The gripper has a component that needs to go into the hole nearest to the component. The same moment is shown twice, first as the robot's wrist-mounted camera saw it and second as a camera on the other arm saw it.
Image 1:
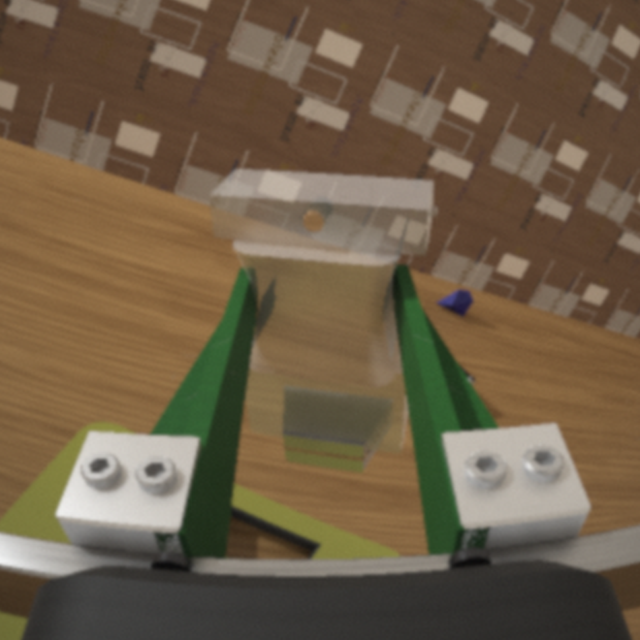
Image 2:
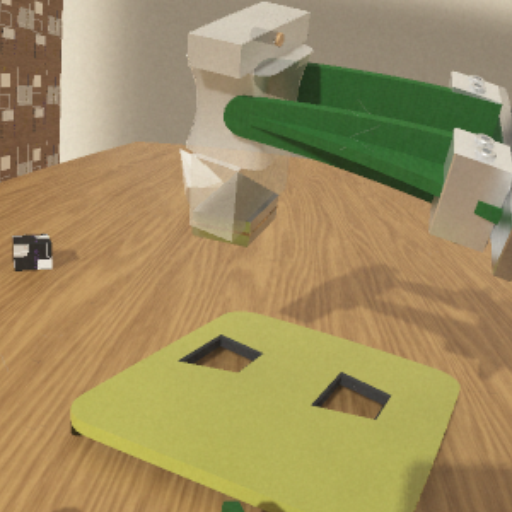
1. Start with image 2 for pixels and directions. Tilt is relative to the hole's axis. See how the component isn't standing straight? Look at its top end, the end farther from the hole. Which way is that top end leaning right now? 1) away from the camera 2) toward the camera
2
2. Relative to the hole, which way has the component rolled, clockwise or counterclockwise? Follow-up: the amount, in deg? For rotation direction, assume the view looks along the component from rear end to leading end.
1 degree clockwise
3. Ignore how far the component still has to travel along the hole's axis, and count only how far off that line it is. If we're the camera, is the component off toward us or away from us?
away from us
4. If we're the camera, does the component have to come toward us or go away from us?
toward us
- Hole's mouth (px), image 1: [266, 546]
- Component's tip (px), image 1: [331, 443]
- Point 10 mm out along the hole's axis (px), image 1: [276, 530]
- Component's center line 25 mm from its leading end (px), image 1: [329, 379]
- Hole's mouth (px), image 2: [225, 354]
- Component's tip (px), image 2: [238, 224]
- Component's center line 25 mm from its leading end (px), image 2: [243, 168]
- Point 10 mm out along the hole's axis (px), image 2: [228, 331]
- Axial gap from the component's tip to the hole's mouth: 52.8 mm
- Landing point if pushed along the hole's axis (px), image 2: [224, 352]
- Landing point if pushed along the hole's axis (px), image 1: [272, 546]
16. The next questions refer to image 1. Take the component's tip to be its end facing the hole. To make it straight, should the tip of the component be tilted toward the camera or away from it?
The tip should be tilted 14° toward the camera.
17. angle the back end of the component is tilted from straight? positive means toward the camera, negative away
+14°
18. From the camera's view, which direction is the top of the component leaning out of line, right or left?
Left
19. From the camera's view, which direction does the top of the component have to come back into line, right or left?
Right
